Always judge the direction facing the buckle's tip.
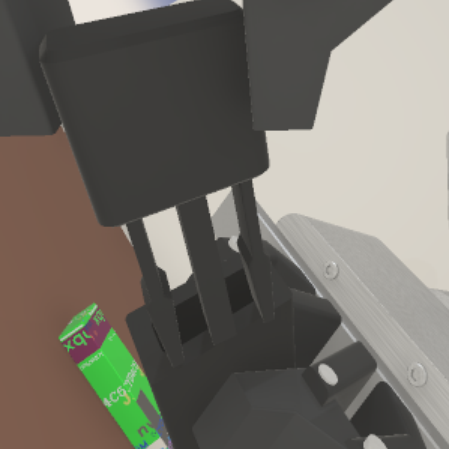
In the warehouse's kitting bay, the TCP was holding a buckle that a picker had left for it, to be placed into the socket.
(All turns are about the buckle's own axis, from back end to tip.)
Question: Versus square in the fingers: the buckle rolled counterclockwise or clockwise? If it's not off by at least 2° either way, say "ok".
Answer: Clockwise
